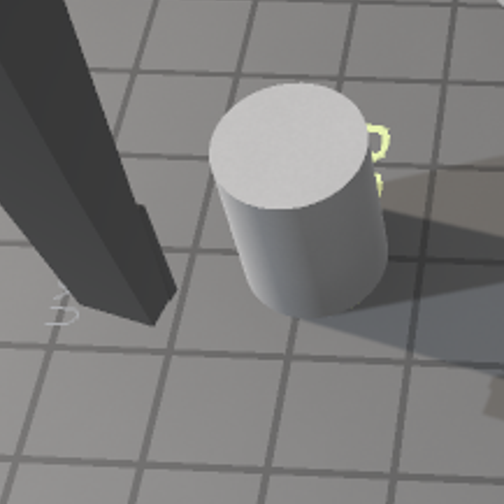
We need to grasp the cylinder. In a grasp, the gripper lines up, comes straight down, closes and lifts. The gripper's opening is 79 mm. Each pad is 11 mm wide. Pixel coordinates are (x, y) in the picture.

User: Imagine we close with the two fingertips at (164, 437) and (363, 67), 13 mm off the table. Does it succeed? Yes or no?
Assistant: Yes
